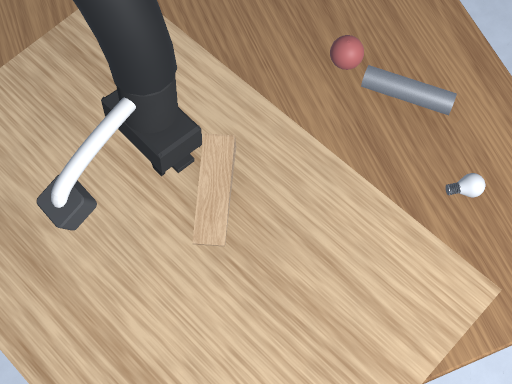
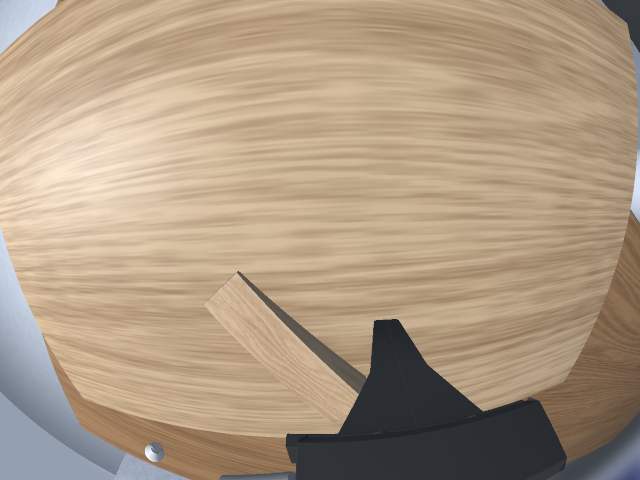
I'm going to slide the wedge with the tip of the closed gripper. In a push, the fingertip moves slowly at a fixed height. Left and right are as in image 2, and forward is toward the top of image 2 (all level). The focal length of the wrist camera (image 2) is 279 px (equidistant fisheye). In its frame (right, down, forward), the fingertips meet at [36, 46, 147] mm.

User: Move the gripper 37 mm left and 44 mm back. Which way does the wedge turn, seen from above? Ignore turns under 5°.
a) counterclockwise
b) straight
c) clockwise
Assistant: c

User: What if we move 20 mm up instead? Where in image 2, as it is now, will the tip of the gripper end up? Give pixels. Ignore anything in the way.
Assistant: [393, 345]

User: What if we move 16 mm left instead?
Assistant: [357, 323]
